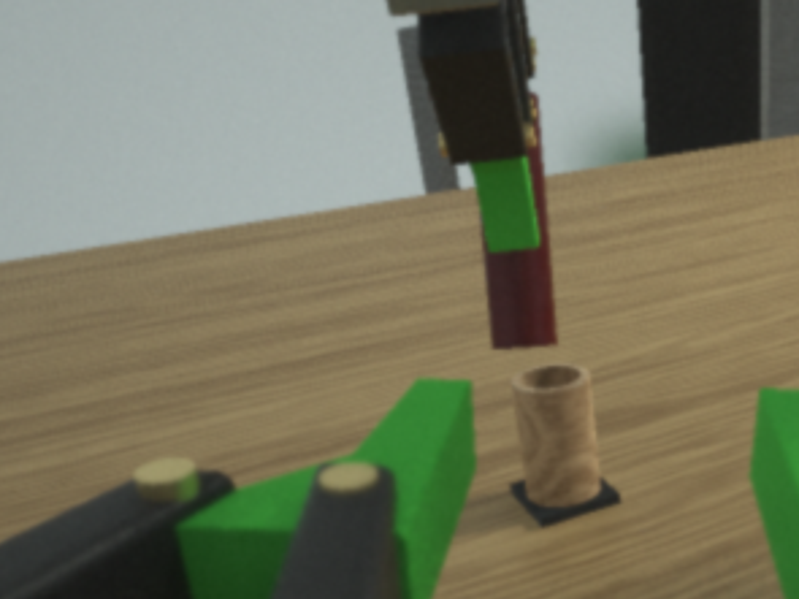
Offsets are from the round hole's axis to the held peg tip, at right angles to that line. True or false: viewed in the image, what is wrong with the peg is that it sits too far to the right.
False

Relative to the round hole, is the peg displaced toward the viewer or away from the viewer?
Toward the viewer

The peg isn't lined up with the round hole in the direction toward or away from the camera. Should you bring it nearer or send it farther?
Farther

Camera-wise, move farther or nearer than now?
Farther

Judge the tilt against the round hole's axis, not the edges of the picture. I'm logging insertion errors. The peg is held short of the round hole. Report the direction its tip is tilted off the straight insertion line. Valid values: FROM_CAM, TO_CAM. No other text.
TO_CAM

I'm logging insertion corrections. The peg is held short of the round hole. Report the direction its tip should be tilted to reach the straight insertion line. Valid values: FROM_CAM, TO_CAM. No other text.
FROM_CAM

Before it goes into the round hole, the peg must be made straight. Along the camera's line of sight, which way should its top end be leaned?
Toward the camera
